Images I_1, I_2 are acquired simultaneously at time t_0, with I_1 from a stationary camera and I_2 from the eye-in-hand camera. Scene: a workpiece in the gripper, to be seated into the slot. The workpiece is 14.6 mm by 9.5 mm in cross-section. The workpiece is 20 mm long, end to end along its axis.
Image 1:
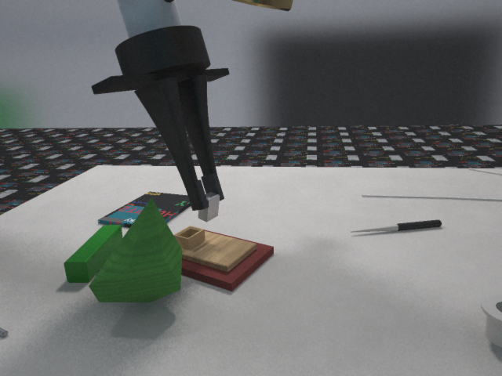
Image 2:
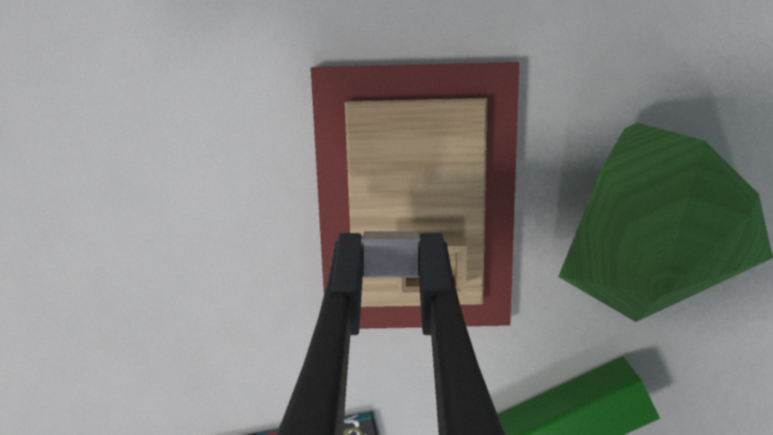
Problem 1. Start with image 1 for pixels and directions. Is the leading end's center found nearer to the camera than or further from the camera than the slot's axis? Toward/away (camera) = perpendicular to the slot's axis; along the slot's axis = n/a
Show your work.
Image 1: leading end at [208, 217], slot at [188, 232]
Image 2: leading end at [390, 247], slot at [431, 271]
Let g be the gap along the axis, d the offset away from image 1's camera, and s the offset to the right in image 1
s ≈ 16.5 mm
In image 1 it looks 10.1 mm out along the axis: 0.91 g + 0.42 d - 0.01 s = 10.1
In image 2 it looks -10.1 mm across the axis (right is positive): -0.86 d - 0.51 s = -10.1
Solving: g = 10.4 mm, d = 2.0 mm
Final answer: further

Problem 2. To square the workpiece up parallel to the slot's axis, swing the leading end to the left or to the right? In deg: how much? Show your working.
Leading end at [208, 217]
20 mm back along its center line: [209, 196]
If it were straight, that would be at [206, 194]
The difference has a component of 3.3 px to the right
At about 1.24 px/mm, that's 3.3 / 1.24 = 2.7 mm
Its back end leans asin(2.7 / 20) = 8° that way, so its leading end points to the left
Final answer: right, 8°

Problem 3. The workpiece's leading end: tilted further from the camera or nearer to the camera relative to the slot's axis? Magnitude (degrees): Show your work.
If it were straight, the workpiece would be seen about 67° from end-on
It's seen about 60° from end-on
Its back end leans 67 - 60 = 7° nearer to the camera, so its leading end points further from the camera
Final answer: further, 7°

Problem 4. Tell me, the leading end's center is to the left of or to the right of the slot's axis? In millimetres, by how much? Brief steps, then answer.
Leading end at [208, 217], slot at [188, 232]
Gap along the axis ≈ 10.4 mm
Pushed straight in, it lands at [208, 229]
Its miss has a component of 20.1 px to the right
Scale that way ≈ 1.22 px/mm
Offset = 20.1 / 1.22 = 16.5 mm
Final answer: right, 16.5 mm

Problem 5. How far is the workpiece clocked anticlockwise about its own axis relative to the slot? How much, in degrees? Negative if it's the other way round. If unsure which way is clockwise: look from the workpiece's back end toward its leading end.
-1

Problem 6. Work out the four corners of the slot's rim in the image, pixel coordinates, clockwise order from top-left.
[177, 234], [190, 227], [199, 229], [187, 237]

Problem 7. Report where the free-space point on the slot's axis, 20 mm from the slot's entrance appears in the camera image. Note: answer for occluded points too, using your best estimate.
[186, 209]

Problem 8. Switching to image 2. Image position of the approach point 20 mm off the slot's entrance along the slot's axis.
[436, 298]

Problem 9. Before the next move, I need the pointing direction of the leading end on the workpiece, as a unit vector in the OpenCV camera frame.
[-0.01, -0.09, 1.00]

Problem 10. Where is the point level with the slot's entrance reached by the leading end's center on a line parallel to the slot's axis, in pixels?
[390, 236]
